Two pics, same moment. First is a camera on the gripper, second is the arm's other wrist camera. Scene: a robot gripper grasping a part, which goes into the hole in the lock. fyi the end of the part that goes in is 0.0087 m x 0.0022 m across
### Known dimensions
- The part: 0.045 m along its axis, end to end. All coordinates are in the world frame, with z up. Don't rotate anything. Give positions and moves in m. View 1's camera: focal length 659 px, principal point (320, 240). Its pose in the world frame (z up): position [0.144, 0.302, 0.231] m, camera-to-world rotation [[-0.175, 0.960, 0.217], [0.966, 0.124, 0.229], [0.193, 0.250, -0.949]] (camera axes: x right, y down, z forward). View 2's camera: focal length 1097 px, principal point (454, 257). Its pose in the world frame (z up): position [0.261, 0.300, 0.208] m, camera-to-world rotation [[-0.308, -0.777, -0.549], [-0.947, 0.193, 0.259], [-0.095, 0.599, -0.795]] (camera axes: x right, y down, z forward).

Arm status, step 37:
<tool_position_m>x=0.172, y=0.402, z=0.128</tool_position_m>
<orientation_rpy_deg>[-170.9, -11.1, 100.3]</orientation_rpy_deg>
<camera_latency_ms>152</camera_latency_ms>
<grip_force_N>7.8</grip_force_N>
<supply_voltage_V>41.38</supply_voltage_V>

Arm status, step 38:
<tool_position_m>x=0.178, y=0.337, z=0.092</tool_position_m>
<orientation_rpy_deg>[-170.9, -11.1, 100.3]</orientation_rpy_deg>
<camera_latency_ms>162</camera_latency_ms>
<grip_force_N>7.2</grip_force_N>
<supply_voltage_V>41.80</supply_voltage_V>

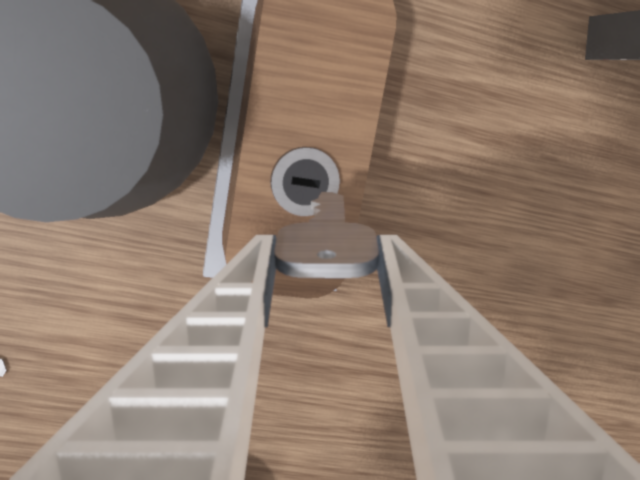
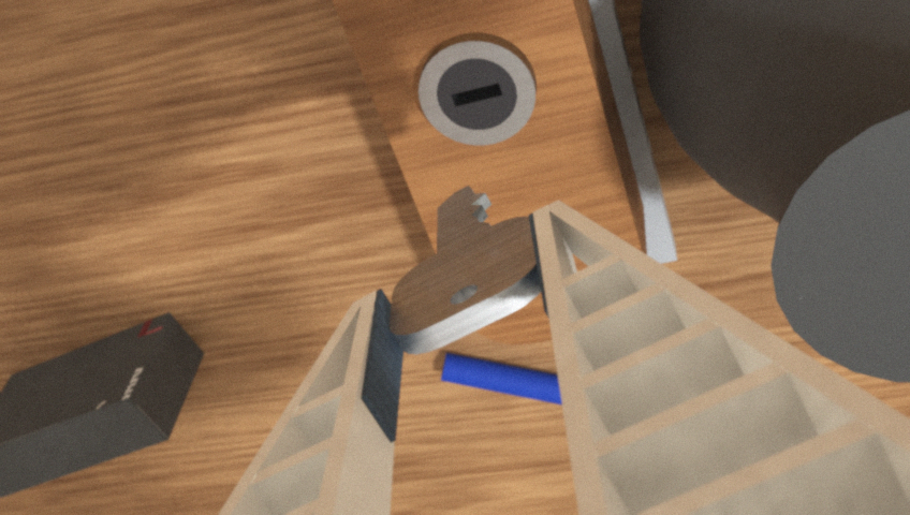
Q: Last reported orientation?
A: [-170.9, -11.1, 100.3]
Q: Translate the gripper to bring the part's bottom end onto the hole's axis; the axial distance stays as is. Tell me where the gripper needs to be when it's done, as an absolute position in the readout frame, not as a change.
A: x=0.180, y=0.337, z=0.092
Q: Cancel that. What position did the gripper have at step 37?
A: x=0.172, y=0.402, z=0.128
